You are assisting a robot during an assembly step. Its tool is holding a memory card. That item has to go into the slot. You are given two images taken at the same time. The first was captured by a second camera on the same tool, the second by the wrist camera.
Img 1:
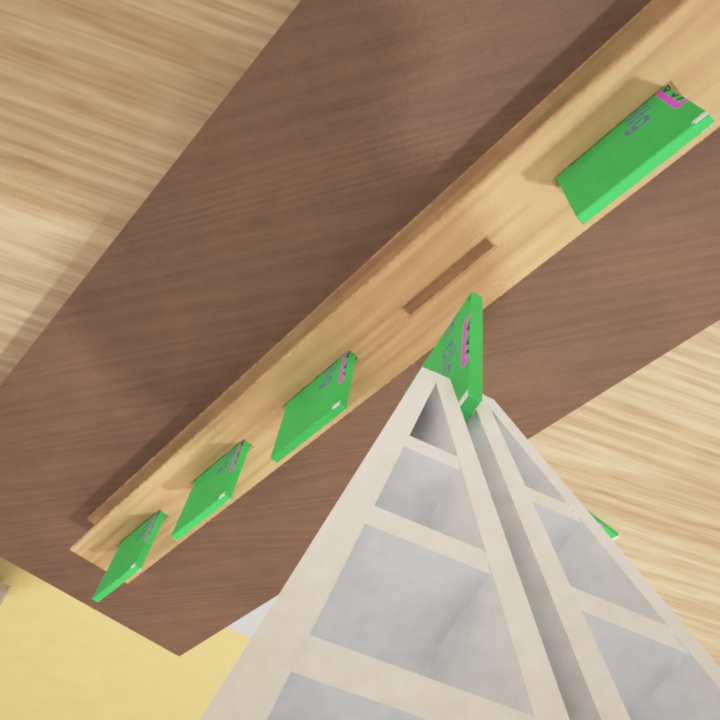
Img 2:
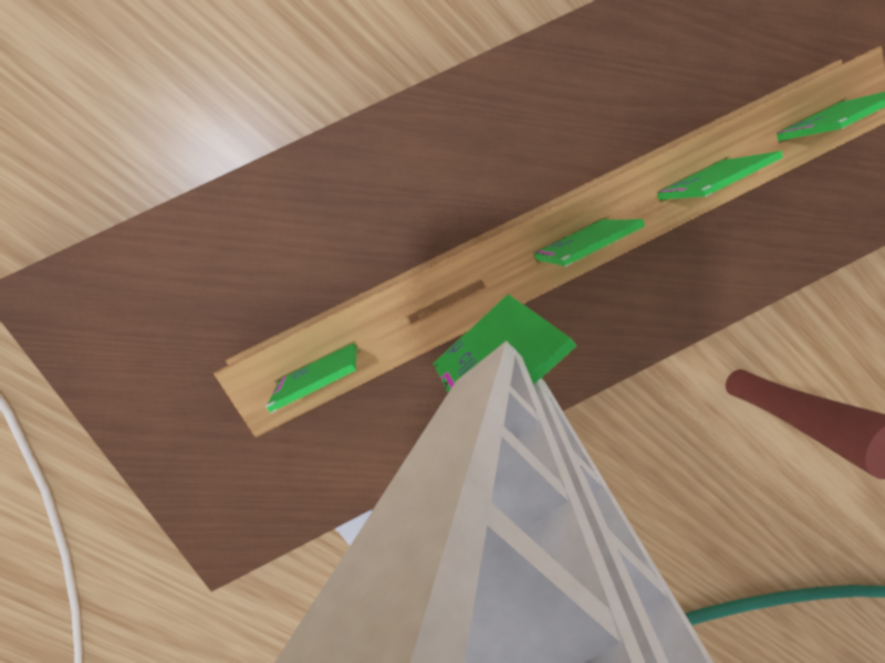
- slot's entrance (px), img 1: [446, 279]
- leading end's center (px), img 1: [441, 347]
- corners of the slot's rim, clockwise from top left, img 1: [401, 309], [485, 238], [494, 247], [409, 316]
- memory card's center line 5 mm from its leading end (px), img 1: [439, 361]
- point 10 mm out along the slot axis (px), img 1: [446, 301]
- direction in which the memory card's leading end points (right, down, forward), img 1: [0.17, -0.49, 0.86]
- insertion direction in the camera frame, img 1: [0.09, -0.55, 0.83]
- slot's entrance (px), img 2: [447, 301]
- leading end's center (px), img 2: [472, 331]
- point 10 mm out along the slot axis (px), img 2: [453, 308]
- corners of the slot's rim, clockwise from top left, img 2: [407, 316], [482, 279], [486, 287], [411, 324]
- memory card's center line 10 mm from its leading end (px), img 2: [485, 345]
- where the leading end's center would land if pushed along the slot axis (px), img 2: [450, 308]
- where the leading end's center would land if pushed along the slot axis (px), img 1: [439, 272]
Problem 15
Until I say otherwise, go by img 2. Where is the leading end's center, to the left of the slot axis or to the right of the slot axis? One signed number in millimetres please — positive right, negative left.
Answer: 0.9
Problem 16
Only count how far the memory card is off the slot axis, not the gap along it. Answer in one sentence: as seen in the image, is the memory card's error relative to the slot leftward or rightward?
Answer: Its error is rightward.
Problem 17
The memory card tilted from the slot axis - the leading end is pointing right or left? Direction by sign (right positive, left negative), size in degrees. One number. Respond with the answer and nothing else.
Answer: -2.4
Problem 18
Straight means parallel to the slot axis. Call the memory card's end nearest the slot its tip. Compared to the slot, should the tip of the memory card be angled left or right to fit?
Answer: Right.
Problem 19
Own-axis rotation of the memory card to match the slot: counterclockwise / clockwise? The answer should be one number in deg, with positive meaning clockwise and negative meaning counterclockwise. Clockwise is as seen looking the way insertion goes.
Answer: 18.0
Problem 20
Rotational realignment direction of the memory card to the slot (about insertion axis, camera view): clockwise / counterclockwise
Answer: clockwise
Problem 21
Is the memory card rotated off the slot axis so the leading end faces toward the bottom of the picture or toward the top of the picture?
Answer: up
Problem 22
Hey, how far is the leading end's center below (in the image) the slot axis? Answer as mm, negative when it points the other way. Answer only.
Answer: 2.0
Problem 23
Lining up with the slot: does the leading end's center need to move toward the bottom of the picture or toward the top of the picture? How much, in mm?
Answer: 2.0 mm up
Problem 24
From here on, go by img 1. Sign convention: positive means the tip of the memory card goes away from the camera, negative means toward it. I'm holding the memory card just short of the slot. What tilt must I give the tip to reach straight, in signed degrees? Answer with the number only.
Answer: -4.4
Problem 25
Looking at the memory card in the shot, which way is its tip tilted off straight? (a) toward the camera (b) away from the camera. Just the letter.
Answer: b
